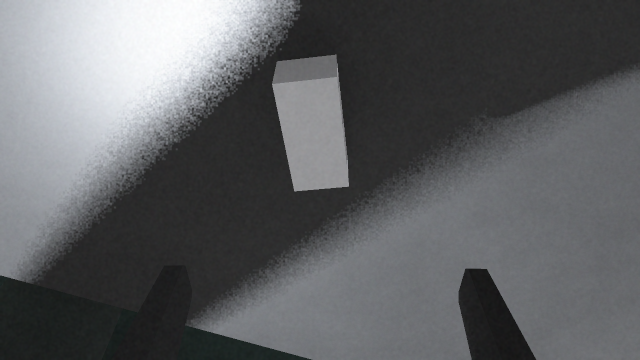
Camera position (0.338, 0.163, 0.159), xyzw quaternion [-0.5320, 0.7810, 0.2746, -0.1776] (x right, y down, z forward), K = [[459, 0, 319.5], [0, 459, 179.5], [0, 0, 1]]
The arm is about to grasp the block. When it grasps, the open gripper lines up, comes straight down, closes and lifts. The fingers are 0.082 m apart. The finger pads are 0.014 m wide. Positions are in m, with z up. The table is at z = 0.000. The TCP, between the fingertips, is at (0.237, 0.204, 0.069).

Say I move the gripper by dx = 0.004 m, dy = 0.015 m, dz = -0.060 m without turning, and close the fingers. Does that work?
Yes

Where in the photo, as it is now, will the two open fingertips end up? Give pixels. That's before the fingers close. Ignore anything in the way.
(186, 165) and (387, 166)

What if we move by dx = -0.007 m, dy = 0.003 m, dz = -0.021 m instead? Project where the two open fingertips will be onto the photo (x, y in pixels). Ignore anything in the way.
(207, 245) and (442, 247)
